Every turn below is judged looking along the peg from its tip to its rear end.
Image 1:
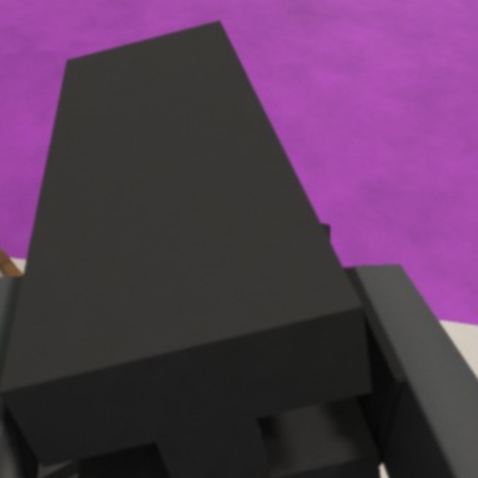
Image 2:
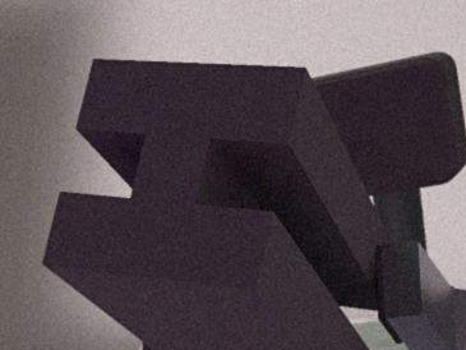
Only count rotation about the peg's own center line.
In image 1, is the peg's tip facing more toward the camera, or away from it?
Away
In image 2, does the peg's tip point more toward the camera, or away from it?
Toward
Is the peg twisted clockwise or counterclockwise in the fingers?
Clockwise
